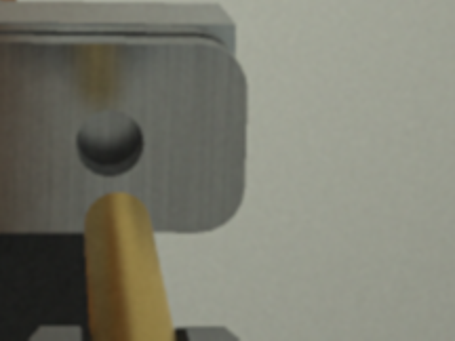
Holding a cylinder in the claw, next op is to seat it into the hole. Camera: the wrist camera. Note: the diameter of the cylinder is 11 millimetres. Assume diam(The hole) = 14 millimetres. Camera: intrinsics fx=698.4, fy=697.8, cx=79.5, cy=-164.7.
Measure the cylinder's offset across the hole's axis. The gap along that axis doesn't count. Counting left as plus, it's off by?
1 mm
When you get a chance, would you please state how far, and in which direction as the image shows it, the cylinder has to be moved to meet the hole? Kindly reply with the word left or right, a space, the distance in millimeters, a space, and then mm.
right 1 mm
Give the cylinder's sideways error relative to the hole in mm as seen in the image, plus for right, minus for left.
-1 mm
